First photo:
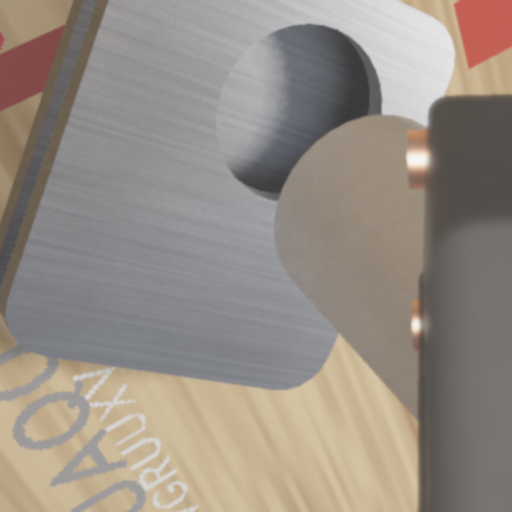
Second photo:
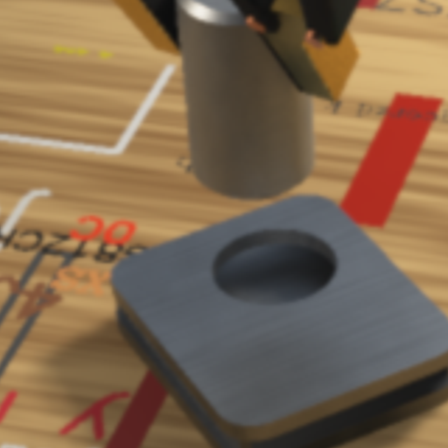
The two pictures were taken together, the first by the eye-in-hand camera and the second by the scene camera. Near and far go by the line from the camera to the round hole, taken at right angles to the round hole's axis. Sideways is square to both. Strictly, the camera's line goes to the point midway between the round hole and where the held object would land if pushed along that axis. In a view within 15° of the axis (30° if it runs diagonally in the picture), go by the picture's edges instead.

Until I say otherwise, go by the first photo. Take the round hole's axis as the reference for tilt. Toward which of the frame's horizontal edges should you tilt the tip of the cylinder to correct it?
Toward the bottom edge
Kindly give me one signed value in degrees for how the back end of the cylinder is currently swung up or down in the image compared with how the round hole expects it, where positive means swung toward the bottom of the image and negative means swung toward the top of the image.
+2.6°
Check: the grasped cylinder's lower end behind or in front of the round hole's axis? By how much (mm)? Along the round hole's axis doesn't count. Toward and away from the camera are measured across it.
in front, 3.9 mm
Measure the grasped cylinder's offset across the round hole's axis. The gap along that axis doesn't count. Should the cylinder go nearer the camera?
No
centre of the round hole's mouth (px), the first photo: (302, 116)
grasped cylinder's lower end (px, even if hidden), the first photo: (362, 207)
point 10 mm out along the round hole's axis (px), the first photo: (327, 134)
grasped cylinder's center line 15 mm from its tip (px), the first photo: (411, 251)
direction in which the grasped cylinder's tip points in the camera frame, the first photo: [-0.50, -0.50, 0.71]
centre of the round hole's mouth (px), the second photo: (274, 266)
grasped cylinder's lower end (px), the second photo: (253, 167)
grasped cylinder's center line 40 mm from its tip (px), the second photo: (244, 28)
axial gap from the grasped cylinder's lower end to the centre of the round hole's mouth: 35.6 mm
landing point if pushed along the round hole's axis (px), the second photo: (265, 283)
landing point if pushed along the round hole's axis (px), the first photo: (266, 134)
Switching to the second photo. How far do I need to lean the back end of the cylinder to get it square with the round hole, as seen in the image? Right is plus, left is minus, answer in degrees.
-1.6°
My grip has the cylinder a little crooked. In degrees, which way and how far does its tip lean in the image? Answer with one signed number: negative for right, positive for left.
1.6°
